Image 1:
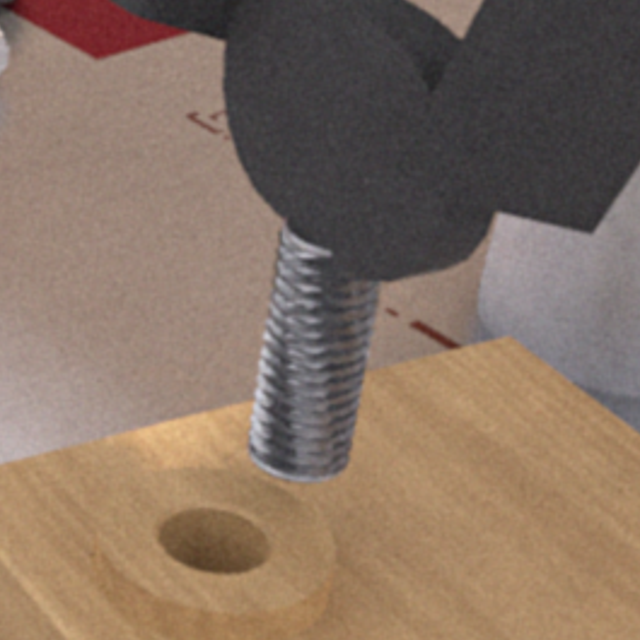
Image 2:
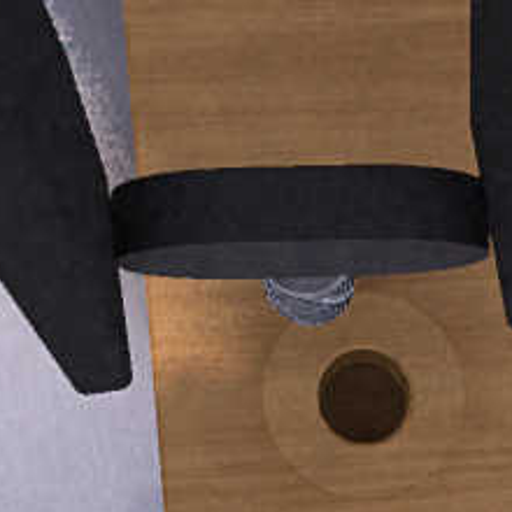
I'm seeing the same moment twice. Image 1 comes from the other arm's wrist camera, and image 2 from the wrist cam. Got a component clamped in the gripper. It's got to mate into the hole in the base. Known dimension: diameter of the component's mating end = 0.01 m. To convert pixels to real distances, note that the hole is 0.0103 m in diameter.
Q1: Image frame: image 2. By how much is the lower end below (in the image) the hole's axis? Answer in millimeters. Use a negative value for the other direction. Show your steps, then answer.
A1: Lower end at [310, 279], hole at [364, 396]
Gap along the axis ≈ 2.6 mm
Pushed straight in, it lands at [310, 282]
Its miss has a component of 113.3 px toward the top of the picture
Scale that way ≈ 9.38 px/mm
Offset = 113.3 / 9.38 = 12.1 mm
=> -12.1
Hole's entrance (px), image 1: [214, 536]
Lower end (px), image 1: [297, 456]
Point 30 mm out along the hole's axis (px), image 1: [255, 265]
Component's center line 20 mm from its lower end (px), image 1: [326, 282]
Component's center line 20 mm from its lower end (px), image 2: [305, 252]
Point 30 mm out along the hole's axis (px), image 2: [366, 374]
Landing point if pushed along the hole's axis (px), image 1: [293, 477]
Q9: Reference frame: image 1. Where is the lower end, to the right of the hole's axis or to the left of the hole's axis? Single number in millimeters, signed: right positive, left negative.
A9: +6.4
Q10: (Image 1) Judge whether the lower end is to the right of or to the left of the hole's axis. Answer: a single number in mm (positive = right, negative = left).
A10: +6.4
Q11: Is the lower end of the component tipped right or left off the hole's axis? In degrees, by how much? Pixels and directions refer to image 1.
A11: 0 degrees
